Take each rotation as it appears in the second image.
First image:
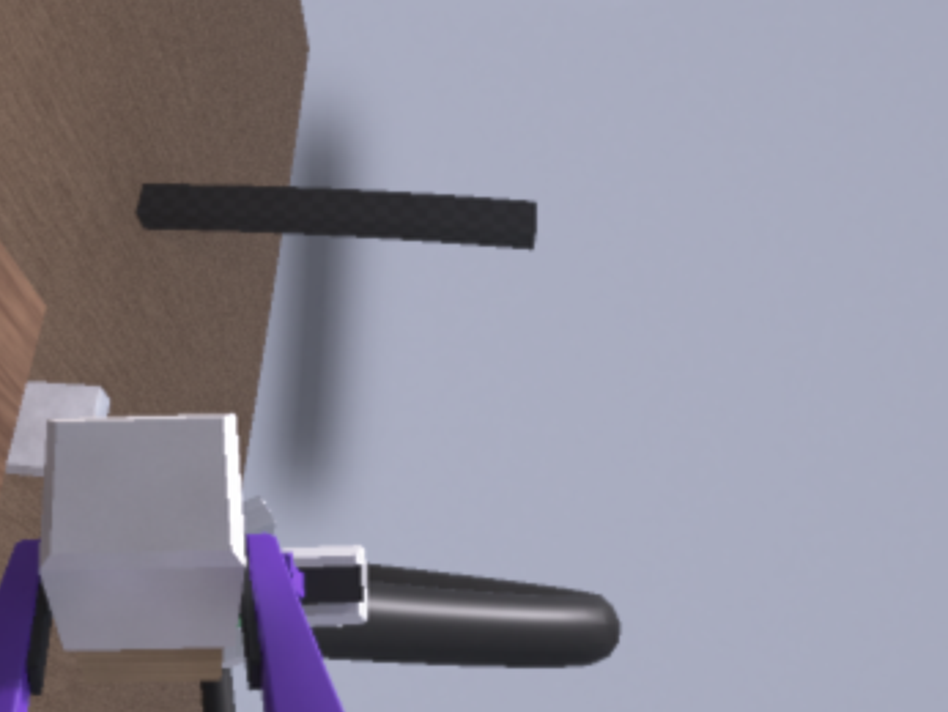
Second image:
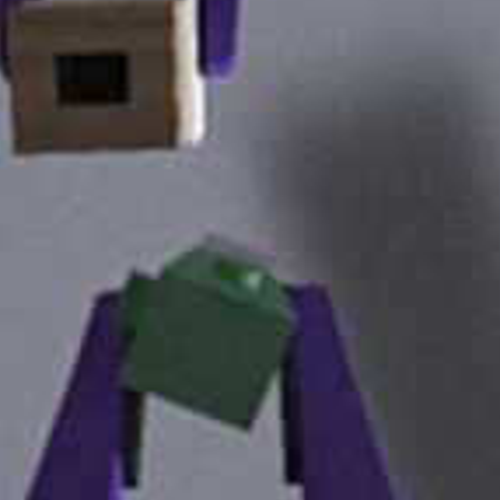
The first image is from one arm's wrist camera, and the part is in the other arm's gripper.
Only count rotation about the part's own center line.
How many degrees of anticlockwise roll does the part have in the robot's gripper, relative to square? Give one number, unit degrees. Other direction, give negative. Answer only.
-23
